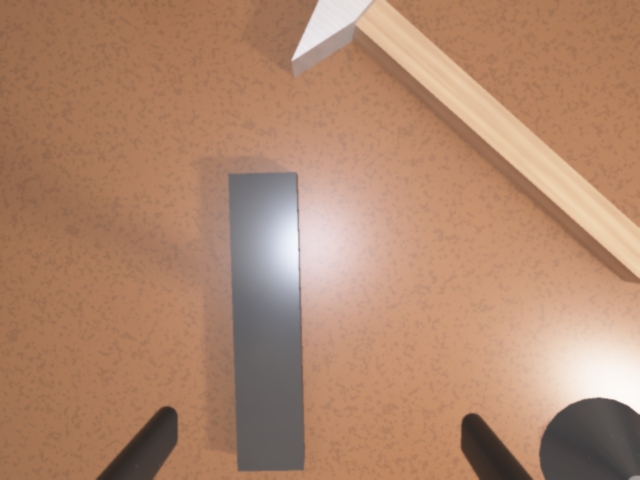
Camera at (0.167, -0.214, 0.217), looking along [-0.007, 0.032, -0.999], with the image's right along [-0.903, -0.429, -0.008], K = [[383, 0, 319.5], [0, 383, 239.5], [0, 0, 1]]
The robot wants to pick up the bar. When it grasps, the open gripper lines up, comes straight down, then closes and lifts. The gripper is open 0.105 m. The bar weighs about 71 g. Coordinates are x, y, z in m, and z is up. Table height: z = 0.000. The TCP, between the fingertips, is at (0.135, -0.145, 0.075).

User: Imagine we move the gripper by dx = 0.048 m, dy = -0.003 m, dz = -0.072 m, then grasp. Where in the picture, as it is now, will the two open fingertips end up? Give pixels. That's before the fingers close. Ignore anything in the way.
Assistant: (152, 318) and (339, 322)

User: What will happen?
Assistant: It's held firmly, and lifts cleanly.
